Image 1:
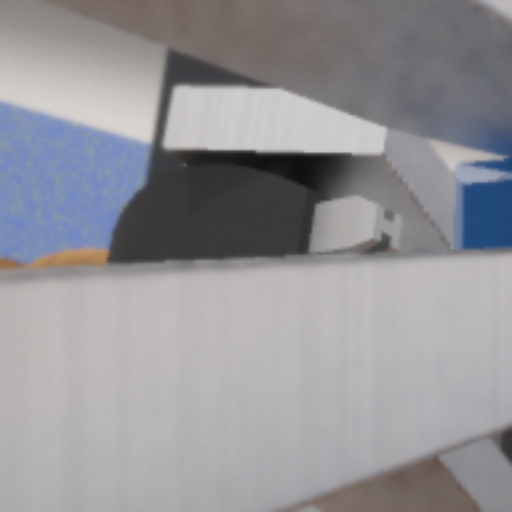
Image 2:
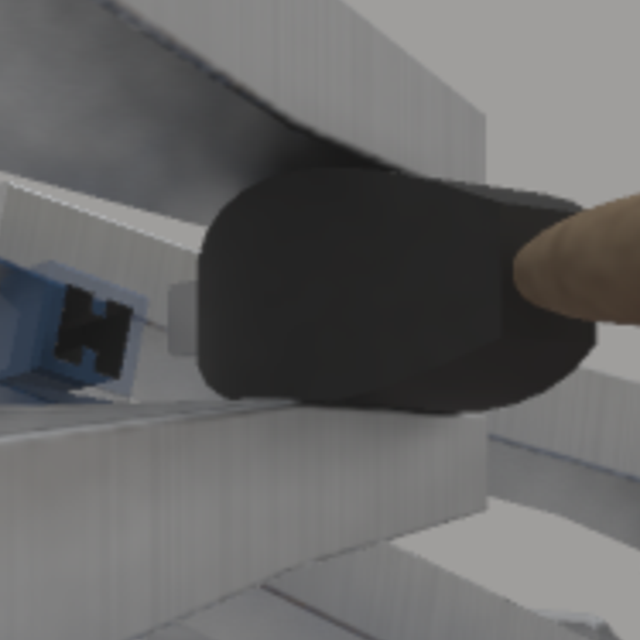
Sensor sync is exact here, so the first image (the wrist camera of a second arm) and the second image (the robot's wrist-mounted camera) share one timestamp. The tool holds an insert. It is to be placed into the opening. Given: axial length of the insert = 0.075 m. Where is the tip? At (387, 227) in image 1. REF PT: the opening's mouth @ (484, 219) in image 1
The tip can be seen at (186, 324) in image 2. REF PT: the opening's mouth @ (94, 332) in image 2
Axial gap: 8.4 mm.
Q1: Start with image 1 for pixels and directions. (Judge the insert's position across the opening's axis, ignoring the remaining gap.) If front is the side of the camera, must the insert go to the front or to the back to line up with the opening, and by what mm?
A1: To the back, 1.6 mm.
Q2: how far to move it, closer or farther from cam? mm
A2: farther, 1.6 mm
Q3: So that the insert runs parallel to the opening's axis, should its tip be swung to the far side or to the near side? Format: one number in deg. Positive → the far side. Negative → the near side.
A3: -1
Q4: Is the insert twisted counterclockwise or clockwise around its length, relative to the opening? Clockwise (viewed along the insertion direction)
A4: counterclockwise
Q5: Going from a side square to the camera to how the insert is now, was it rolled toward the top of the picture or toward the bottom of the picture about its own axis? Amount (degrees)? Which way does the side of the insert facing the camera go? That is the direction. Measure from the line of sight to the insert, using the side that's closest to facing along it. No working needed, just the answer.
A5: up, 27°
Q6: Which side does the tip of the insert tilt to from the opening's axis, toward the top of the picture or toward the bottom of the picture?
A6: up
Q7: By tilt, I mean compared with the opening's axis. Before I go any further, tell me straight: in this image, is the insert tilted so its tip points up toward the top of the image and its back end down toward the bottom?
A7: Yes
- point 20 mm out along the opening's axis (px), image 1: (298, 230)
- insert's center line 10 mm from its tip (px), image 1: (297, 243)
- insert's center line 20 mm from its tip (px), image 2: (398, 295)
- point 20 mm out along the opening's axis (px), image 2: (283, 275)
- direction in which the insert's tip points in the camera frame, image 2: [-0.63, 0.02, 0.78]
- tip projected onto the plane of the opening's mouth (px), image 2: (113, 345)
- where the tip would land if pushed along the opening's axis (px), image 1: (471, 222)
